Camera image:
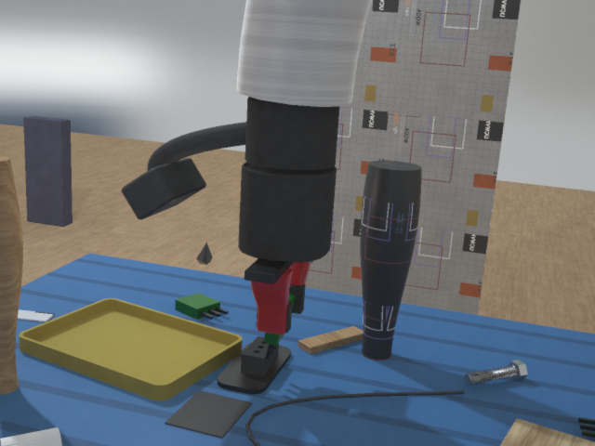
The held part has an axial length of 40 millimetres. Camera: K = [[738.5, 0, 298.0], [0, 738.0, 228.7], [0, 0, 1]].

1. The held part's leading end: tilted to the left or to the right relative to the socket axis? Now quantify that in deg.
9 degrees left
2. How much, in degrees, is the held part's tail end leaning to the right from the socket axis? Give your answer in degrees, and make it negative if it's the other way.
+9
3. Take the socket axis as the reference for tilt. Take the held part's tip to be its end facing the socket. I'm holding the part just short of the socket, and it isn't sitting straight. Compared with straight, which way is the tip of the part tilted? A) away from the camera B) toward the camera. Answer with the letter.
A
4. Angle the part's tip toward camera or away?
toward
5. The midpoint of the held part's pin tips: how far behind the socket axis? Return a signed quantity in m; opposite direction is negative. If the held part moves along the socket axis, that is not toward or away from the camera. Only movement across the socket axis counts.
-0.0135
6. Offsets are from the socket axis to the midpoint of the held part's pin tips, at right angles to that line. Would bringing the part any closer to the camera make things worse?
Yes
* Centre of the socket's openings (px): (260, 346)
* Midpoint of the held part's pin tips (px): (271, 353)
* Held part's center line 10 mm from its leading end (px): (274, 340)
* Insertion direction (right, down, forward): [-0.06, 0.96, 0.27]
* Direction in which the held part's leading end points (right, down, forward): [-0.23, 0.92, 0.31]
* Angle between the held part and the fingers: 10 degrees
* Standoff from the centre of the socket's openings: 0.0020 m
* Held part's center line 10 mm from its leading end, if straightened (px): (271, 339)
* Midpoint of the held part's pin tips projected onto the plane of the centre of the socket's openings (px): (270, 355)
